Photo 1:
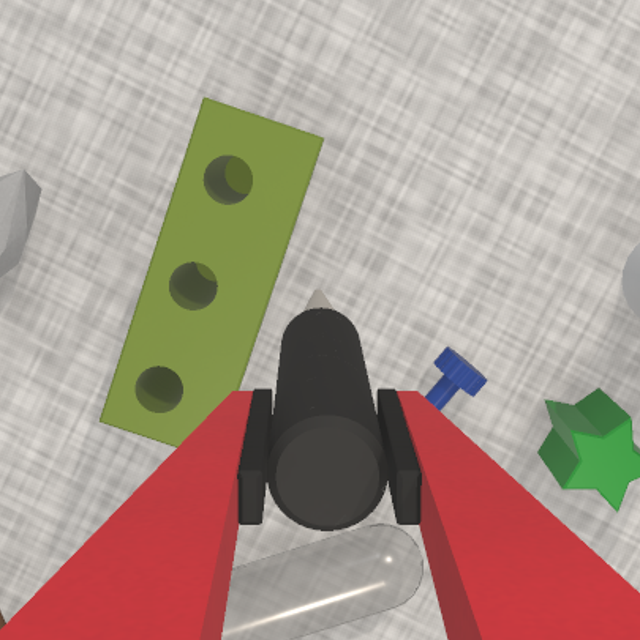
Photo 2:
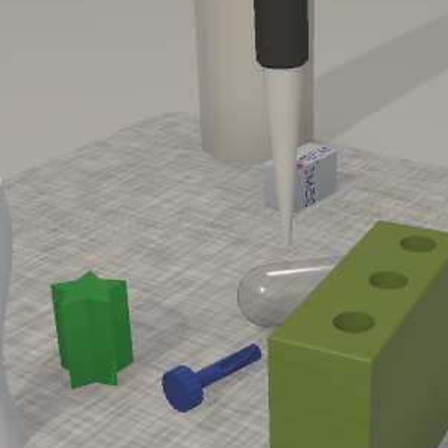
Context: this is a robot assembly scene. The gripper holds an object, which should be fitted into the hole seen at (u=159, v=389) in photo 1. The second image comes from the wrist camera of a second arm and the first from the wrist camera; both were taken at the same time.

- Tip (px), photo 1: (317, 293)
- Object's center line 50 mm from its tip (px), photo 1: (320, 347)
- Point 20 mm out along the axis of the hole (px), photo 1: (143, 412)
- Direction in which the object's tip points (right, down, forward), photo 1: [0.00, -0.16, 0.99]
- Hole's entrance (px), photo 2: (418, 244)
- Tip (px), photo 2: (287, 245)
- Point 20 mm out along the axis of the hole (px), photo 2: (422, 177)
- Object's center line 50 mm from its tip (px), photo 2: (282, 55)
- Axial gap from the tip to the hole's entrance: 8.7 mm
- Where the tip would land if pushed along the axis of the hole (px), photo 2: (287, 275)
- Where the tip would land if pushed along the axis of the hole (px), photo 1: (318, 288)
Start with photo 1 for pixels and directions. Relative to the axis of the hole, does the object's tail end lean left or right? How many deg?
Right, 1°
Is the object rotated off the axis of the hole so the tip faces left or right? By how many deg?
Left, 1°
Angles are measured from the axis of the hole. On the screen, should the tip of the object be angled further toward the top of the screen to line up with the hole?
No
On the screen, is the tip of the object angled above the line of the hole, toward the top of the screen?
Yes
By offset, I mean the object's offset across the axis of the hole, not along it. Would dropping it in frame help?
Yes
